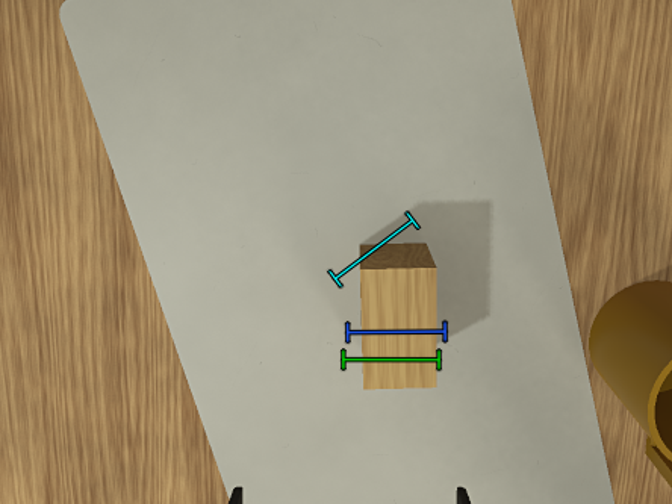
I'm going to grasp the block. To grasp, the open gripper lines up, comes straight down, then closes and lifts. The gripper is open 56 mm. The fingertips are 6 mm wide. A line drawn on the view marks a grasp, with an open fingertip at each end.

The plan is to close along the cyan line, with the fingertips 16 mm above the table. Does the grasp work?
No.
